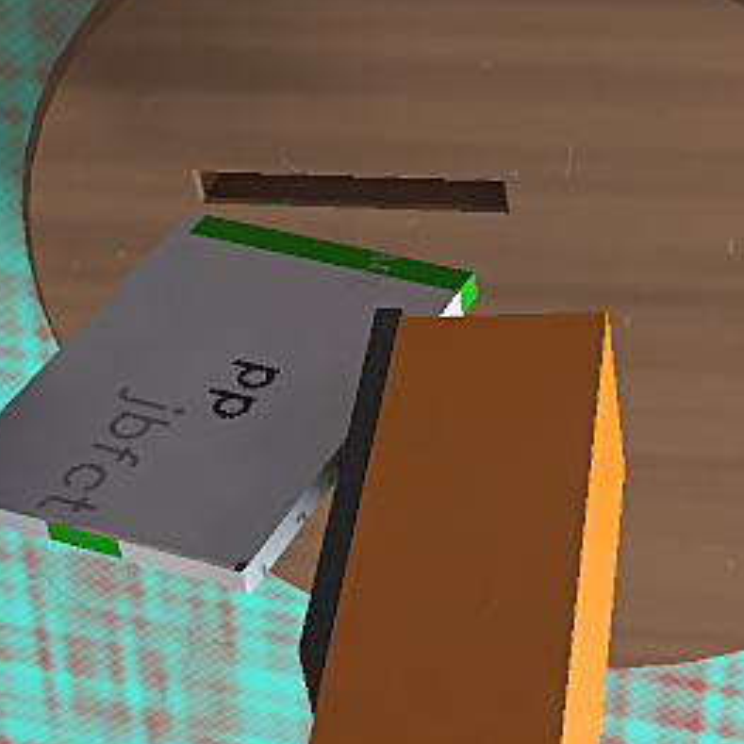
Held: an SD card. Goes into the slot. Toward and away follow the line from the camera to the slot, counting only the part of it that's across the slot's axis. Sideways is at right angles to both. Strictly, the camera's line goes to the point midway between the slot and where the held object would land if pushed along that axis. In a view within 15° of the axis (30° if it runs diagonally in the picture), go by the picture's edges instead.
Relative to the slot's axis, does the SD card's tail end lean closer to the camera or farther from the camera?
Farther
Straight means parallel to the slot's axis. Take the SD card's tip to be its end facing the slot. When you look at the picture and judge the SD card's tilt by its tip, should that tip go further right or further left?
The tip should go further left.
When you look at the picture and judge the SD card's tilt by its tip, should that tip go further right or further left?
The tip should go further left.
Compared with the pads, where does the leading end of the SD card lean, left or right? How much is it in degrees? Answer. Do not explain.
21° right
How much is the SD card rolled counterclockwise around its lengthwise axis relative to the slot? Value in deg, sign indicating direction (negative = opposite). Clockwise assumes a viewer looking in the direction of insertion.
-3
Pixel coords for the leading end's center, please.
[332, 250]
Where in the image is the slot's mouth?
[350, 191]
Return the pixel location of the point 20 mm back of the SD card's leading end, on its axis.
[186, 422]
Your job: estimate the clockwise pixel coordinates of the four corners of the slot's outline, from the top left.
[196, 173], [500, 183], [505, 209], [203, 199]
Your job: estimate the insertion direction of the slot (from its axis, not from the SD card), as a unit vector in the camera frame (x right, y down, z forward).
[0.15, -0.60, 0.79]
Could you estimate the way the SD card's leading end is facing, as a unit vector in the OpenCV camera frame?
[0.34, -0.58, 0.74]
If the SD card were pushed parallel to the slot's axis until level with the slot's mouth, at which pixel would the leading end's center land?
[360, 196]
